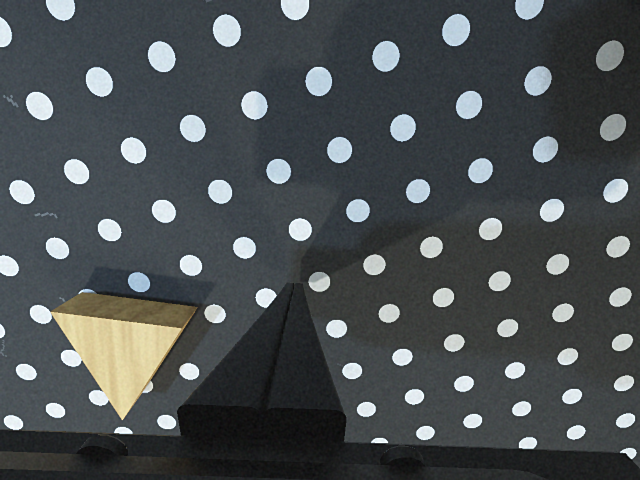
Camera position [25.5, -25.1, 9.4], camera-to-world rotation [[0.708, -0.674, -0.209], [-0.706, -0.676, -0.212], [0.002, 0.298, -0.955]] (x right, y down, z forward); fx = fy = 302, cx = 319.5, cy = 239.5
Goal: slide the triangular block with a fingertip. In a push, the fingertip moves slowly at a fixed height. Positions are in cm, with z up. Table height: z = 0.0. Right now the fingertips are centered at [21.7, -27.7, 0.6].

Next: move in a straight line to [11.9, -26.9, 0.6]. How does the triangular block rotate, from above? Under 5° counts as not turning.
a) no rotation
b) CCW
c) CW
a

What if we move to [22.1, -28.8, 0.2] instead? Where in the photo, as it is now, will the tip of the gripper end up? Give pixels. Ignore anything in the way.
[325, 301]
